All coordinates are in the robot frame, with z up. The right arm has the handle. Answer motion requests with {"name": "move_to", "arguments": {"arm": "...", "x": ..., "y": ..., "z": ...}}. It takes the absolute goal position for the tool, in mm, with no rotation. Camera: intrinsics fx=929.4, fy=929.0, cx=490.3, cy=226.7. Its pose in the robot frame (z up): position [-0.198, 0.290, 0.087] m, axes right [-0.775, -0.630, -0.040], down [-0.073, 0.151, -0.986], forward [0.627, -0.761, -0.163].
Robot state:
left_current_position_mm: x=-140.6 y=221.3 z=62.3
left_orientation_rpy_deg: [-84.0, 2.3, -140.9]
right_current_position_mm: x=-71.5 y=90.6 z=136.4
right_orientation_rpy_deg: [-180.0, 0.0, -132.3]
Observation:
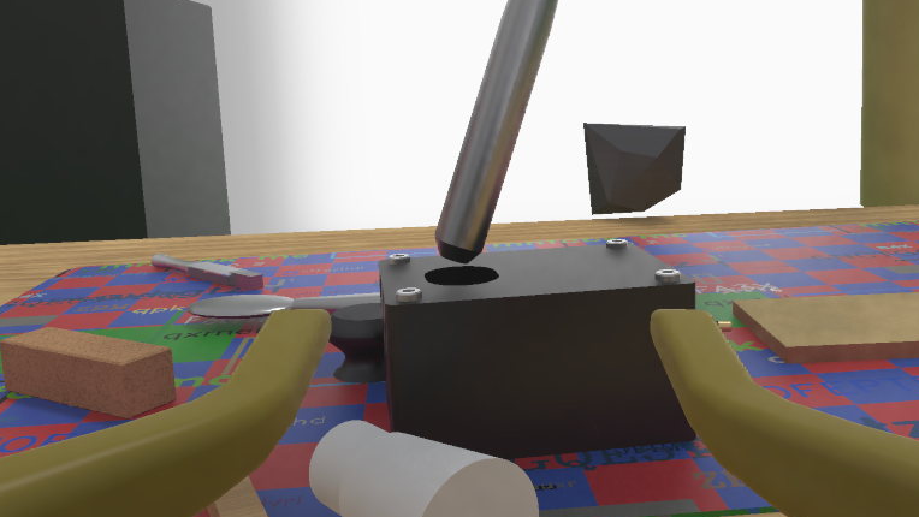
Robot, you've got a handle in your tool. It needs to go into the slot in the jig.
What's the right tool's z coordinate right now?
136.4

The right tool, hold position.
{"name": "move_to", "arguments": {"arm": "right", "x": -71.5, "y": 90.6, "z": 136.4}}
